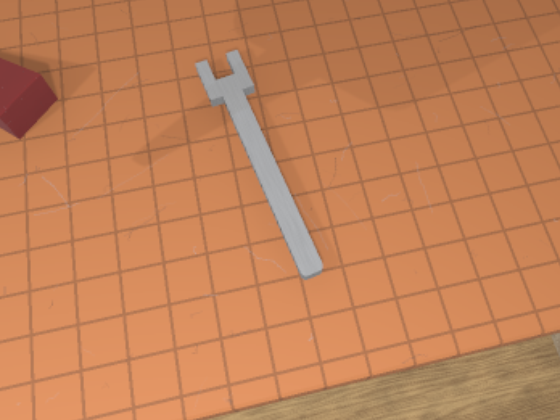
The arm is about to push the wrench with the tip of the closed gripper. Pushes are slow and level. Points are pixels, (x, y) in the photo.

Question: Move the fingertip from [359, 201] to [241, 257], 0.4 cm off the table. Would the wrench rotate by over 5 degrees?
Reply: Yes.
